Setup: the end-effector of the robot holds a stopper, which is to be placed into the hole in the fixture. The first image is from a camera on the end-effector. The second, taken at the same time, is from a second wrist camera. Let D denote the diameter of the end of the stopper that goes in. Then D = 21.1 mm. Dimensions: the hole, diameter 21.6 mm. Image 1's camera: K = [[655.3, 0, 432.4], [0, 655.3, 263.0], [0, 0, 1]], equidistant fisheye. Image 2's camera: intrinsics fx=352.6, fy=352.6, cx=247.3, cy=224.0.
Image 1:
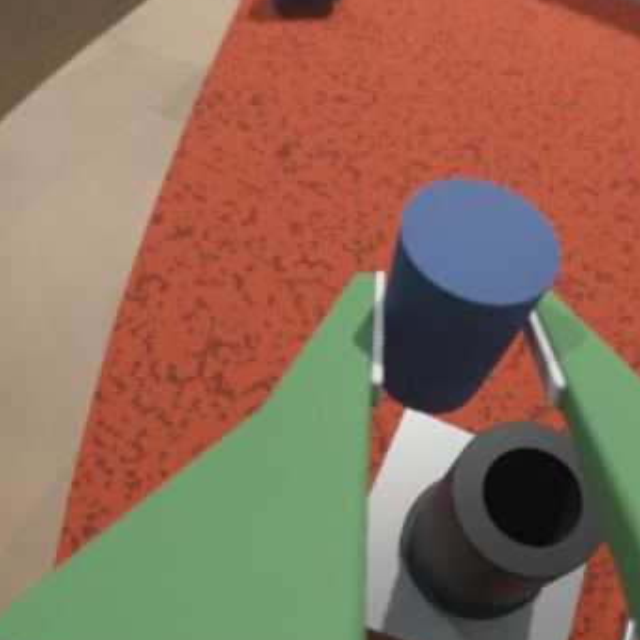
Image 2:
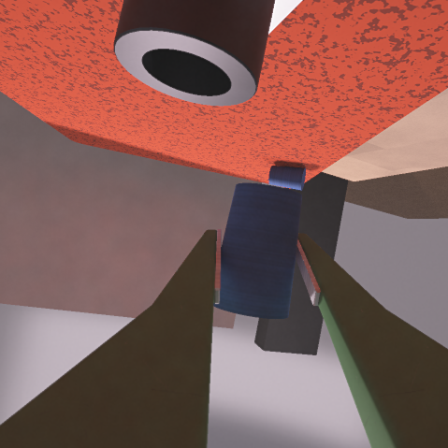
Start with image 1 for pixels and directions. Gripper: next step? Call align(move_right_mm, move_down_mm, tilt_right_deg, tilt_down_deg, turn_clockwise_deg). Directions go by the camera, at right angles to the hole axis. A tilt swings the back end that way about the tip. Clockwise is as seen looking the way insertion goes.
align(26.8, 14.6, 2, 0, 0)
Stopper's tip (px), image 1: (428, 365)
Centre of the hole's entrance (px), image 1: (534, 496)
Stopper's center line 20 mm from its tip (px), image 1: (457, 296)
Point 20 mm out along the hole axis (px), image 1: (576, 456)
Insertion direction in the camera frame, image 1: [-0.25, 0.63, 0.74]
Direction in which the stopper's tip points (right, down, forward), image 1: [-0.22, 0.63, 0.75]
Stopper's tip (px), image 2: (268, 191)
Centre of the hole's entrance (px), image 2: (187, 75)
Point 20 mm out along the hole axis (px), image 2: (170, 155)
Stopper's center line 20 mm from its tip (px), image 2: (257, 260)
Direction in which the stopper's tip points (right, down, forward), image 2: [0.17, -0.98, 0.06]
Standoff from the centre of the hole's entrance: 21 mm
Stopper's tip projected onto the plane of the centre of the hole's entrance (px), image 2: (282, 120)
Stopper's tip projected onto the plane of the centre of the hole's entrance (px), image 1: (402, 417)
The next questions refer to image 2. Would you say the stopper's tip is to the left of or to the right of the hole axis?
Right
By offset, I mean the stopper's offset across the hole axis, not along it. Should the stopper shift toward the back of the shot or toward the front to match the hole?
Toward the front
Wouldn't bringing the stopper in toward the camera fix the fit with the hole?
Yes
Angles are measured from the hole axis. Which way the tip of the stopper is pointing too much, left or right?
It points too much to the left.
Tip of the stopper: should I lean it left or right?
Right.
